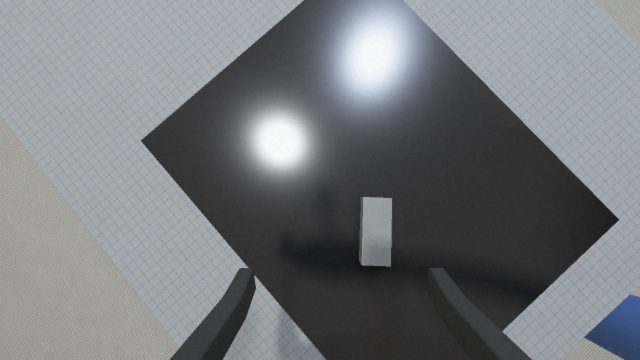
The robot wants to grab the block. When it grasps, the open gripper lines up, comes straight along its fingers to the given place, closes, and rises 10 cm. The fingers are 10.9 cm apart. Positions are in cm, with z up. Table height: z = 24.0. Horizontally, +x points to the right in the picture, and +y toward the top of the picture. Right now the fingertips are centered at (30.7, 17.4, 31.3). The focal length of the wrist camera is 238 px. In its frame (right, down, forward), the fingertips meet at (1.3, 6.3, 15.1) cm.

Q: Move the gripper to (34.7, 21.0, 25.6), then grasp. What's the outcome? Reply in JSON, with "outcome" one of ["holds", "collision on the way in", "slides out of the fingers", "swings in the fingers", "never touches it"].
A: {"outcome": "holds"}
